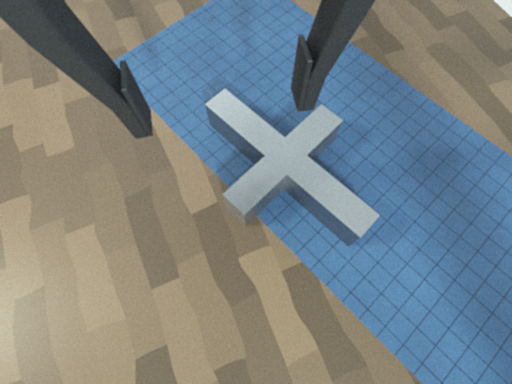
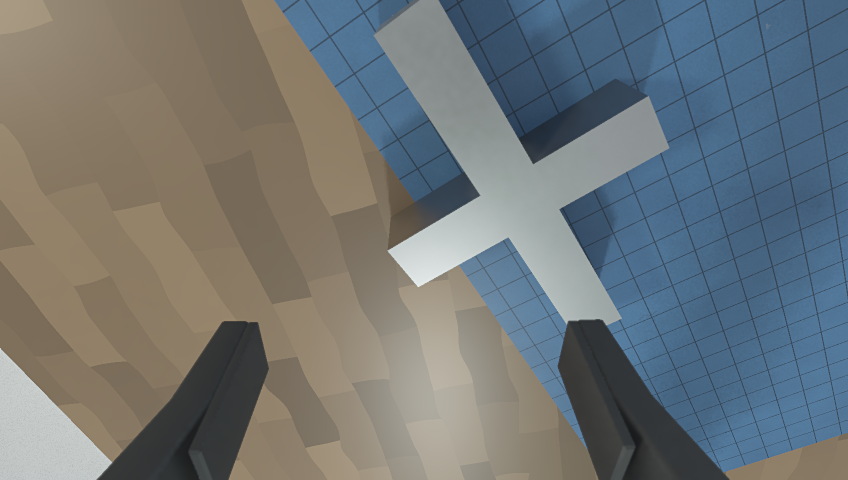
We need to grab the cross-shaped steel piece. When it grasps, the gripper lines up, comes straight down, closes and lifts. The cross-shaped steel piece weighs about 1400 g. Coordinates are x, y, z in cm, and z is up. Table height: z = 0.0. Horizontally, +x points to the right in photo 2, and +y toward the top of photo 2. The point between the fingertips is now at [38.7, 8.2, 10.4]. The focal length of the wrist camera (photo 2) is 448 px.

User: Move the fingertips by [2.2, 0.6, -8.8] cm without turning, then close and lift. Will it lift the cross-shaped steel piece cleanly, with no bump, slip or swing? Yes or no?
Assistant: No

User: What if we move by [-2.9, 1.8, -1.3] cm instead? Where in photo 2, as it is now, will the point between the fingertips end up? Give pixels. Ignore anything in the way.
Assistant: [306, 260]

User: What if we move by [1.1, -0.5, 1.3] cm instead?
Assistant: [458, 398]

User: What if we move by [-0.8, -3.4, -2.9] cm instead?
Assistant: [394, 358]

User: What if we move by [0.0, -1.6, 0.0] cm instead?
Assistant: [414, 386]
